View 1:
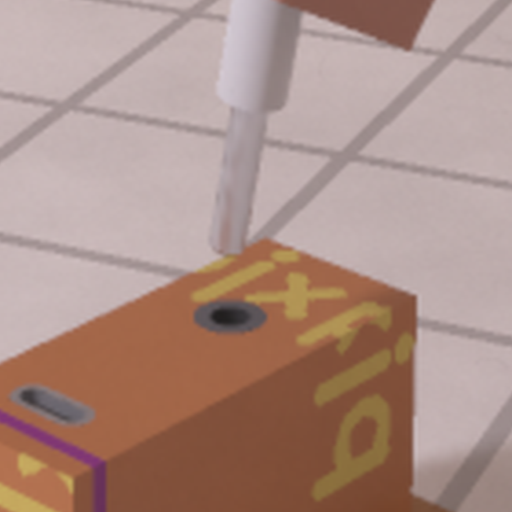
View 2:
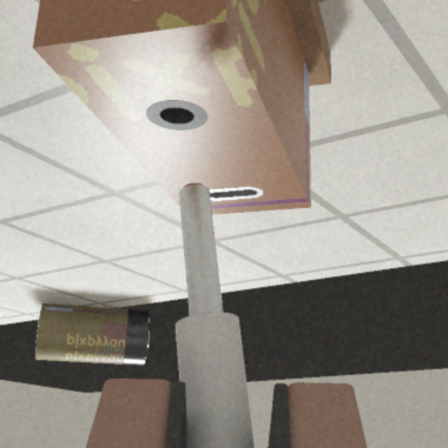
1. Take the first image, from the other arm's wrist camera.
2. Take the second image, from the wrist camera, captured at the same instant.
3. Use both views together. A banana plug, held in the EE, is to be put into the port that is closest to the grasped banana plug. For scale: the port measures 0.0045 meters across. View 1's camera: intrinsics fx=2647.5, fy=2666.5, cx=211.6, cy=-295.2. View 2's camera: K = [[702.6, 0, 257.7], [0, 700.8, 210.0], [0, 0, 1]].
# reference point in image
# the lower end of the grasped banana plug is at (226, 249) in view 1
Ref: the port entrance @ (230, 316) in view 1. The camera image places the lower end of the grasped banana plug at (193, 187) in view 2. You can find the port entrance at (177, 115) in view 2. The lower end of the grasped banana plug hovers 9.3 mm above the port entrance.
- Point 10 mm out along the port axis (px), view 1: (230, 230)
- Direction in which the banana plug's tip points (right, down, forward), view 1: [-0.15, 0.94, 0.30]
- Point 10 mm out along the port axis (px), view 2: (172, 186)
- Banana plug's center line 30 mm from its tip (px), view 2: (217, 427)
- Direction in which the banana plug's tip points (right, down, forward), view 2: [-0.13, -0.89, 0.43]
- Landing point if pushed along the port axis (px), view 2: (197, 124)
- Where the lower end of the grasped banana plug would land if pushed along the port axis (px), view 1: (225, 330)
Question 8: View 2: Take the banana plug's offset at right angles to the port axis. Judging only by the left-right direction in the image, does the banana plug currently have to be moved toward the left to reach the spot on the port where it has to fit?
Yes
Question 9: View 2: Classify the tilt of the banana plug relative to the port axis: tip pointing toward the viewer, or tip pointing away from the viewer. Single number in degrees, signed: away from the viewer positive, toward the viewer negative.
5
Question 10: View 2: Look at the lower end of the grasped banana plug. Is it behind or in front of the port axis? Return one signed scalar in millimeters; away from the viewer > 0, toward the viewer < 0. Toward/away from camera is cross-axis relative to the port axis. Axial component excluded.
2
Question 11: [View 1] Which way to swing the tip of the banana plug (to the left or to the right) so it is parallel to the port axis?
Right
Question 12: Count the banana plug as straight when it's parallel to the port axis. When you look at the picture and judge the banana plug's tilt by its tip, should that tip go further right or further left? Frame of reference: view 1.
The tip should go further right.
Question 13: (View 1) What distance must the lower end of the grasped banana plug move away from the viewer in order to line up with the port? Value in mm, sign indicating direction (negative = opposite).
3
